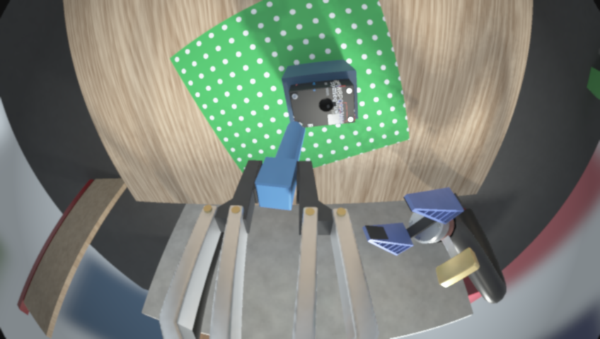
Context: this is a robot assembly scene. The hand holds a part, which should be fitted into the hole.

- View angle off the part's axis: 28 degrees
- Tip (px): (294, 128)

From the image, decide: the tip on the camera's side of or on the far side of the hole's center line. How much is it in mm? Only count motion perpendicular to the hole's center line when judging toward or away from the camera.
4 mm to the far side

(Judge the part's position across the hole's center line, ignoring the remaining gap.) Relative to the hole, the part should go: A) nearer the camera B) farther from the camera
A
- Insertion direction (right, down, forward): [0.02, -0.63, 0.78]

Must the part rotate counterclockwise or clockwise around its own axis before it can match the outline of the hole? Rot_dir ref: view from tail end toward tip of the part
Counterclockwise

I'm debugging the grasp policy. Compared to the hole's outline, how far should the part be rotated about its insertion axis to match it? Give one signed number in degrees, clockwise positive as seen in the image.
-10°

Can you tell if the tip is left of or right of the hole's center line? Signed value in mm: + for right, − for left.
-31

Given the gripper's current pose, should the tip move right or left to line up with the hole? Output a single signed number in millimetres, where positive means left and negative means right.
-31
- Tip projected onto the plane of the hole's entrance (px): (297, 109)
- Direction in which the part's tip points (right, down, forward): [0.12, -0.63, 0.77]
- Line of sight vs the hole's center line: 21 degrees

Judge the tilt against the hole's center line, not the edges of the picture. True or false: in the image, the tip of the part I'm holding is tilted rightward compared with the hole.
True

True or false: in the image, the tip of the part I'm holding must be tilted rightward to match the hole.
False
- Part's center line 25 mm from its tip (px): (290, 142)
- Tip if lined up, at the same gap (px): (330, 122)

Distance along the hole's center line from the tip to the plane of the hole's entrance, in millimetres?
Can't tell exactly at this size: probably 27 to 50 mm. A closer look would help.
